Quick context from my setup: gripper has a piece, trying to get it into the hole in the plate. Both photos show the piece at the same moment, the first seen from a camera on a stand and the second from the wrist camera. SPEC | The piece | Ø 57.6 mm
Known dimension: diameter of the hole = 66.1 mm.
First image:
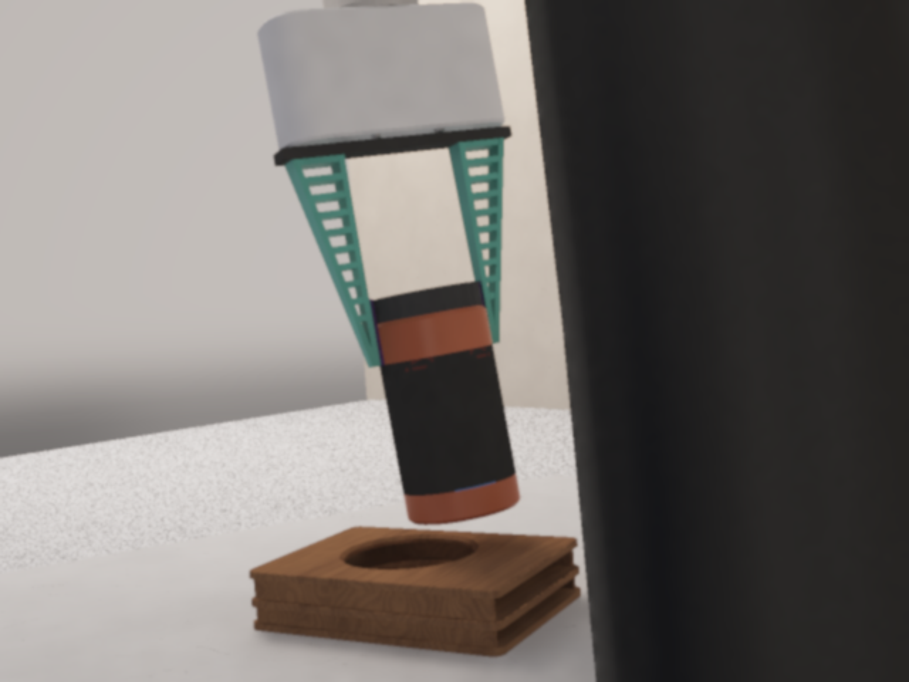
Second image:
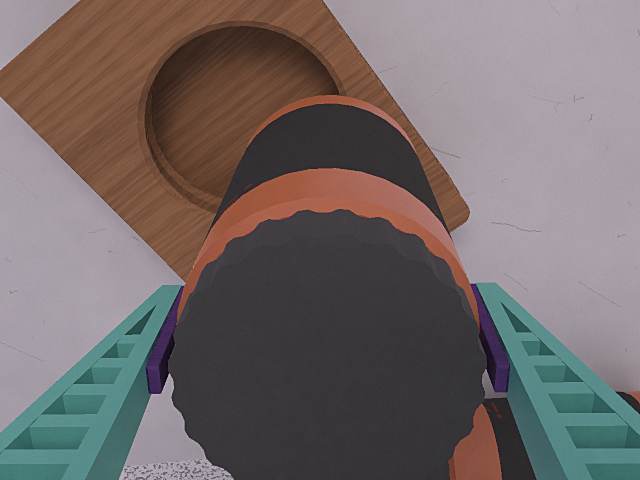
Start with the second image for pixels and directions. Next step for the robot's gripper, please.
Swing the piece's tail end 5° right and 5° away from the camera, pivoting on its leading end. Shift the piece 25.8 mm left and 14.1 mm toward the camera. Then guide it straight in.
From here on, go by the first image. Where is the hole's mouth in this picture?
(409, 550)
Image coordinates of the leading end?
(465, 511)
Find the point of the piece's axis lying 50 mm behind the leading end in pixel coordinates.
(446, 413)
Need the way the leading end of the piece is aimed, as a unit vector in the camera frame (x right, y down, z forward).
[0.18, 0.98, 0.02]
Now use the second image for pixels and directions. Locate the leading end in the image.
(329, 185)
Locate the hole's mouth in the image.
(245, 130)
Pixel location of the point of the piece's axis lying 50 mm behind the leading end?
(328, 244)
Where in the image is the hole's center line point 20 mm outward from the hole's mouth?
(243, 150)
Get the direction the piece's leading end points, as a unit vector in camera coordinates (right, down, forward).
[0.02, -0.37, 0.93]
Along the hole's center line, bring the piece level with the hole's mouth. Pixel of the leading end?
(325, 164)
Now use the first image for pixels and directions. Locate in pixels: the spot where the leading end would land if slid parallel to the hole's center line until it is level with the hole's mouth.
(467, 546)
